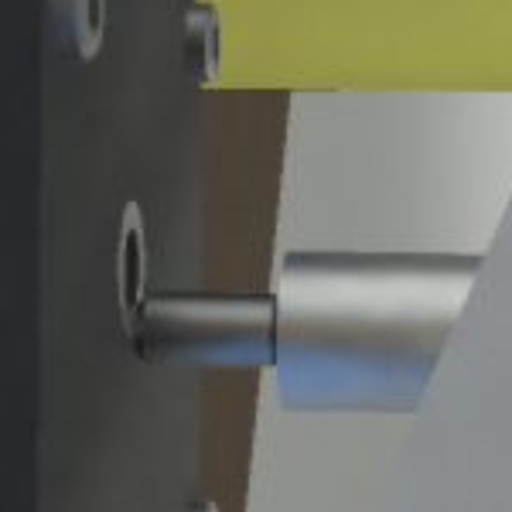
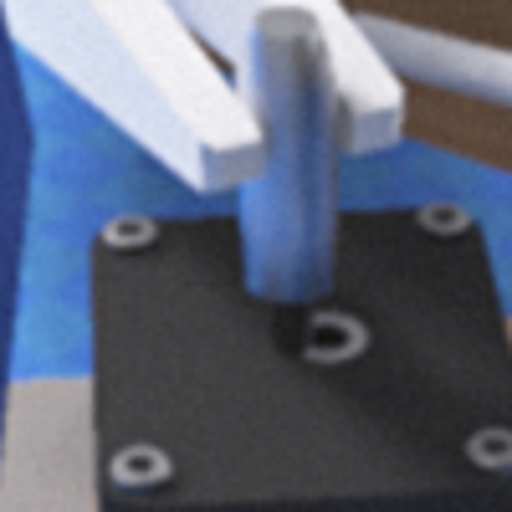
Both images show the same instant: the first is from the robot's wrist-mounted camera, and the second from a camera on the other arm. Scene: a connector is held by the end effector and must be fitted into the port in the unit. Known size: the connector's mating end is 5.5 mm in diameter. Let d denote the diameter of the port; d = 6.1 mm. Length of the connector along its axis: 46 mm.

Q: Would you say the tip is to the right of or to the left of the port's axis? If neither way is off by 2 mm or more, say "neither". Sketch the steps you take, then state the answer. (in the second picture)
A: Tip at (293, 346), port at (327, 337)
Gap along the axis ≈ 0.2 mm
Pushed straight in, it lands at (293, 347)
Its miss has a component of 33.8 px to the left
Scale that way ≈ 7.88 px/mm
Offset = 33.8 / 7.88 = 4.3 mm
So: left
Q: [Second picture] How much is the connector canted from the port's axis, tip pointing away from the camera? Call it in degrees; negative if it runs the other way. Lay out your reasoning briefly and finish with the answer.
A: Tip at (293, 346)
30 mm back along its center line: (288, 143)
If it were straight, that would be at (292, 142)
The difference has a component of 1.1 px nearer to the camera
At about 4.42 px/mm, that's 1.1 / 4.42 = 0.2 mm
Its tail end leans asin(0.2 / 30) = 0° that way
So: 0
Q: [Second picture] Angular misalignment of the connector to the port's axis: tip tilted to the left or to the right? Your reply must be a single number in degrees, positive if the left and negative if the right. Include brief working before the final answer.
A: Tip at (293, 346)
30 mm back along its center line: (288, 143)
If it were straight, that would be at (292, 142)
The difference has a component of 4.2 px to the left
At about 8.42 px/mm, that's 4.2 / 8.42 = 0.5 mm
Its tail end leans asin(0.5 / 30) = 1° that way, so its tip points to the right
So: -1
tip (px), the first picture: (138, 327)
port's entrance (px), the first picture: (131, 269)
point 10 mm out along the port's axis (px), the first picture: (267, 269)
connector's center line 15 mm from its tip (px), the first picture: (339, 331)
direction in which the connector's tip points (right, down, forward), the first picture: [-1.00, -0.02, -0.01]
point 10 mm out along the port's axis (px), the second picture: (327, 272)
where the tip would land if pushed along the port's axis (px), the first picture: (135, 327)
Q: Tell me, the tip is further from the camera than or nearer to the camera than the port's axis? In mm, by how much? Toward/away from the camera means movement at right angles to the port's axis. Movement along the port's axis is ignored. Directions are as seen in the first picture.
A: 2.2 mm further
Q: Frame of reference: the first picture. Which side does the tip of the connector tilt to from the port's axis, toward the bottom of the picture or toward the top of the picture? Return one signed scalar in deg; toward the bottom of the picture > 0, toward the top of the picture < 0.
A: -1
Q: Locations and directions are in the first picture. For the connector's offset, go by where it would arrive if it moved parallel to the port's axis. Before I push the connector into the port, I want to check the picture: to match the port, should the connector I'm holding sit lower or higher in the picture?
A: higher
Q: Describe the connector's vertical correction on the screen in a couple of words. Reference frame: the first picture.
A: Move it up
